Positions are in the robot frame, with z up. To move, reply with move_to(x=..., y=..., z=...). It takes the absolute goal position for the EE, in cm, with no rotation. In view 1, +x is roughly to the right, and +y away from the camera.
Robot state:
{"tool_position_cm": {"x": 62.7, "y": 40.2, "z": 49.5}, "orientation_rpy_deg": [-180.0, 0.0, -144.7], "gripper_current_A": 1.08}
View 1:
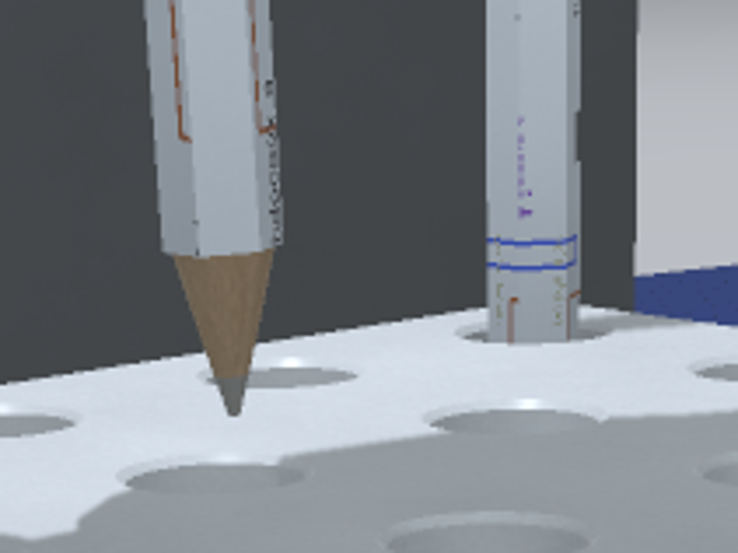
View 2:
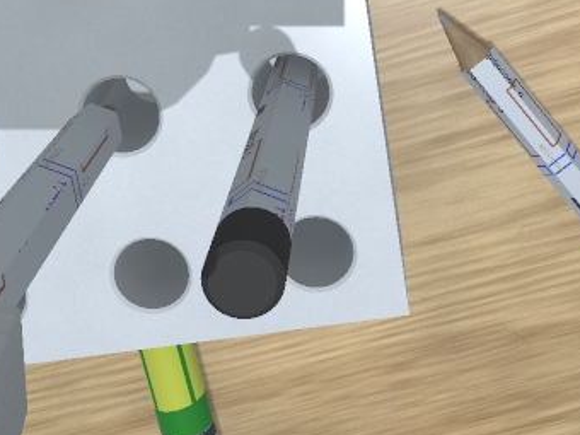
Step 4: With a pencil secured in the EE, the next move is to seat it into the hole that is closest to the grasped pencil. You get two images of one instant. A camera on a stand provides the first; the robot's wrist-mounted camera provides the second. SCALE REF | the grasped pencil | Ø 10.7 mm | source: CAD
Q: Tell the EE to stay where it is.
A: move_to(x=62.7, y=40.2, z=49.5)
